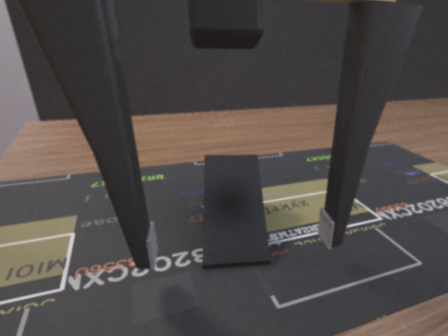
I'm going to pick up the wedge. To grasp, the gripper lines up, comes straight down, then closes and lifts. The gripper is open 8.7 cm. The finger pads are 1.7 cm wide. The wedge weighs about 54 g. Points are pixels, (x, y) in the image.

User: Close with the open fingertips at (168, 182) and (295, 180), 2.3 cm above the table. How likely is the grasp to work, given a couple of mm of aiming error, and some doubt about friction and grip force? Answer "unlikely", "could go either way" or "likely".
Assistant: likely
